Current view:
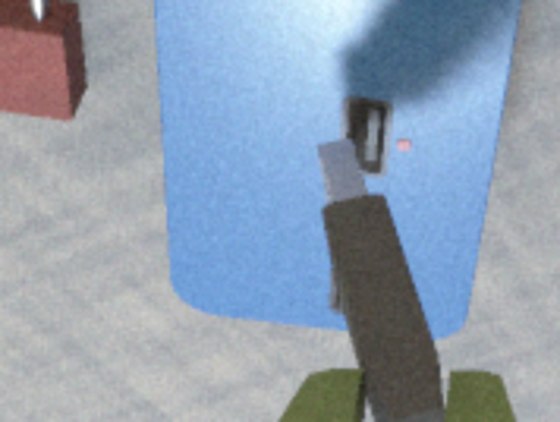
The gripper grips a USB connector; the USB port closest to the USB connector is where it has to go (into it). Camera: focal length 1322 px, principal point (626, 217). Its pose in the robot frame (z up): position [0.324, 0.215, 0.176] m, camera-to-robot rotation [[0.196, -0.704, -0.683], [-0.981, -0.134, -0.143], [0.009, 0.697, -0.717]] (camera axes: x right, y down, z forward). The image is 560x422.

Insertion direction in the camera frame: [-0.01, -0.70, 0.72]
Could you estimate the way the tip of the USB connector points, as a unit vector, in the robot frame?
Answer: [0.00, 0.34, -0.94]
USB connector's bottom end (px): (338, 172)
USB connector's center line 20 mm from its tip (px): (372, 283)
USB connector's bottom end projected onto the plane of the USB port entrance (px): (349, 122)
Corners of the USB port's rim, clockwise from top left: (349, 100), (387, 106), (380, 173), (344, 168)
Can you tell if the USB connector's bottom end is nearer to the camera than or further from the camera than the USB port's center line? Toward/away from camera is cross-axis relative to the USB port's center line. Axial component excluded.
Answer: Nearer
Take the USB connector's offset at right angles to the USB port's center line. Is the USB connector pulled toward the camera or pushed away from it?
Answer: pulled
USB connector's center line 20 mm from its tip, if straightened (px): (314, 283)
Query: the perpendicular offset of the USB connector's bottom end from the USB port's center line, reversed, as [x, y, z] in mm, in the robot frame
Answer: [-2.5, -2.4, 0.0]
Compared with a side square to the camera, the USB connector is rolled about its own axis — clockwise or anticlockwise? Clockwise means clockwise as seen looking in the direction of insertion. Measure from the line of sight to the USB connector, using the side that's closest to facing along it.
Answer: Clockwise
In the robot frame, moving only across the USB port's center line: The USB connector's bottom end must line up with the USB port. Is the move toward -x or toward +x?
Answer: -x
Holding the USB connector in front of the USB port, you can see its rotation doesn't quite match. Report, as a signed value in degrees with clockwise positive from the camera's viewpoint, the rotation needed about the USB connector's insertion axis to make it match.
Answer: +9.3 degrees
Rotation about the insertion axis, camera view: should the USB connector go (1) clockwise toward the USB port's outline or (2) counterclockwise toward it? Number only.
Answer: 1
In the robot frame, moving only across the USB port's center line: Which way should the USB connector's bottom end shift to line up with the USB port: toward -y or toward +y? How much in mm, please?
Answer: 2.4 mm -y
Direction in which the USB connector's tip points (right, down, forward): [-0.34, -0.70, 0.62]
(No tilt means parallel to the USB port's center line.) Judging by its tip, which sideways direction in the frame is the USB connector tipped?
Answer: Left
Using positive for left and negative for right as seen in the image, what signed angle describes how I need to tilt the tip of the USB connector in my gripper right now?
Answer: -20.0°
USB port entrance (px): (365, 138)
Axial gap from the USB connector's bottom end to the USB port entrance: 10.2 mm
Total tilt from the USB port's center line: 20.1 degrees
